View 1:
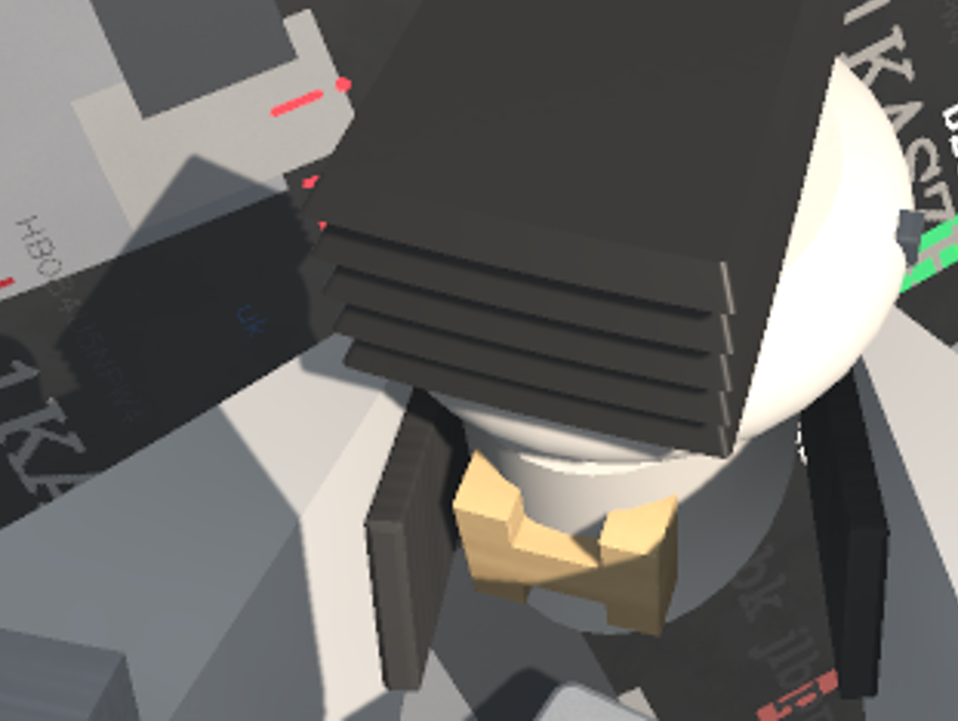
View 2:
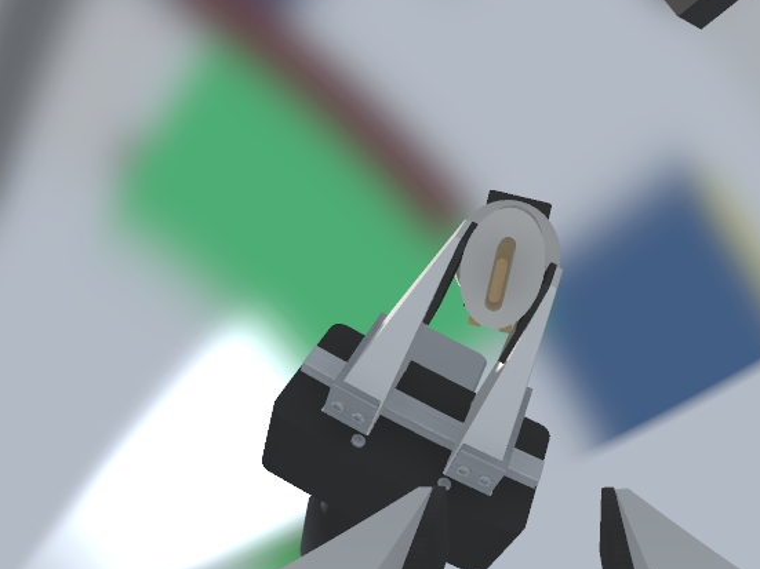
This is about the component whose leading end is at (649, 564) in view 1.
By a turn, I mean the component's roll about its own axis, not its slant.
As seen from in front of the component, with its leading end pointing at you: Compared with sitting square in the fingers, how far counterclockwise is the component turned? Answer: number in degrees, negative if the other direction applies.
+14
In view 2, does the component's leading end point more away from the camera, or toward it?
Toward
